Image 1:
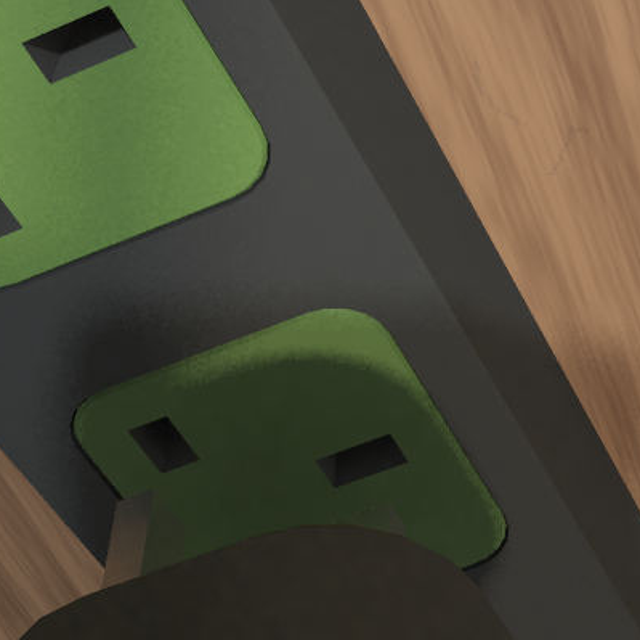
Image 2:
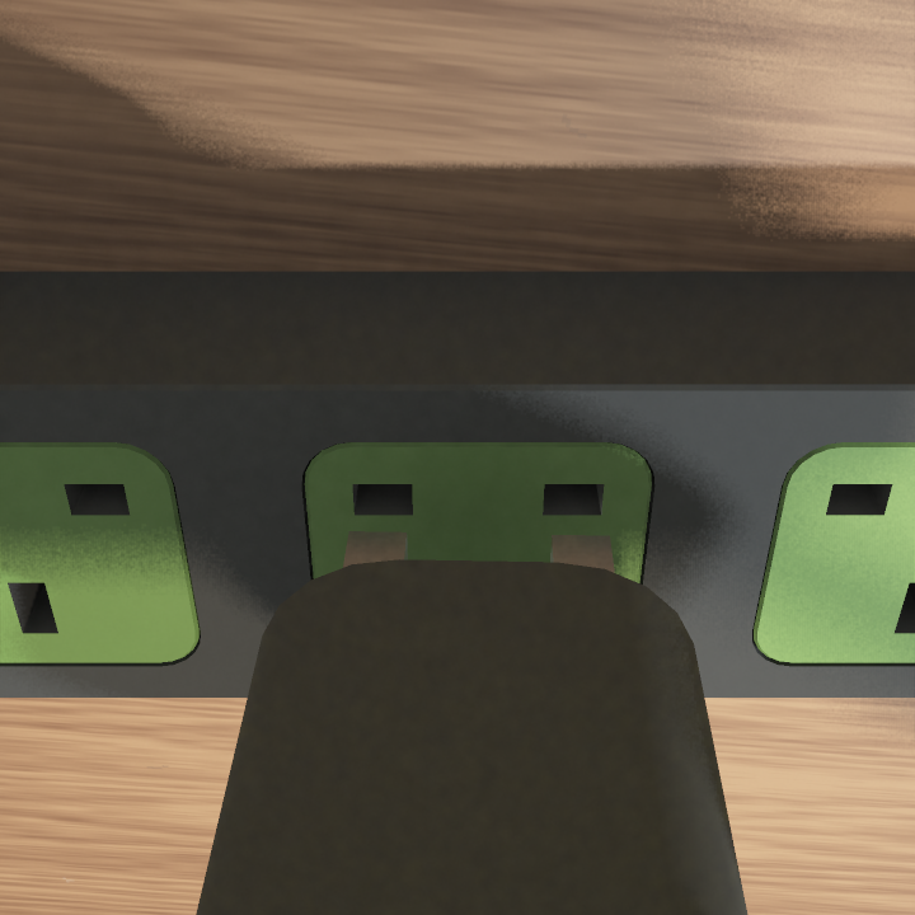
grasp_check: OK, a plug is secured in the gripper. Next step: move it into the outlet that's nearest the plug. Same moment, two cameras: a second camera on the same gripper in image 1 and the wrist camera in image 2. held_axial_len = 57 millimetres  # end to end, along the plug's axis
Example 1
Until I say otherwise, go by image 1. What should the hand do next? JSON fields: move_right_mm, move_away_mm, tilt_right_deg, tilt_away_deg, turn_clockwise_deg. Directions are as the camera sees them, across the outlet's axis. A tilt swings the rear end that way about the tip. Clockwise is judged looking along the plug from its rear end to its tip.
{"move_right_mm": 0.0, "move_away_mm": 0.0, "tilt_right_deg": -1, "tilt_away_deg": -1, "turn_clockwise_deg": 0}
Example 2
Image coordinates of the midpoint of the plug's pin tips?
(292, 547)
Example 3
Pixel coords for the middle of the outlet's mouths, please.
(297, 484)
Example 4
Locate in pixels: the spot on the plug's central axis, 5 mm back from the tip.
(290, 590)
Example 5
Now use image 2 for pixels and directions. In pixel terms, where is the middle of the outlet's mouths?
(477, 562)
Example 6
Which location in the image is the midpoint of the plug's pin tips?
(478, 609)
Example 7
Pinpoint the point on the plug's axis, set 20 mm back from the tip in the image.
(475, 745)
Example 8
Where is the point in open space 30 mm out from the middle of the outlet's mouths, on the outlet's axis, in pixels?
(481, 759)
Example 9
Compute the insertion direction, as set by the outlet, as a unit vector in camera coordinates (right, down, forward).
[0.00, -0.58, 0.82]
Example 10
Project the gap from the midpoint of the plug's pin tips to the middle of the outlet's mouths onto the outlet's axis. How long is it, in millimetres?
8.2 mm
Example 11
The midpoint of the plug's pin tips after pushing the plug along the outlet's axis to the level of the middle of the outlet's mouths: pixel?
(477, 562)
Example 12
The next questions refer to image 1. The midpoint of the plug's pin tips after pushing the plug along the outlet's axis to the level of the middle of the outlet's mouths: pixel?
(296, 484)
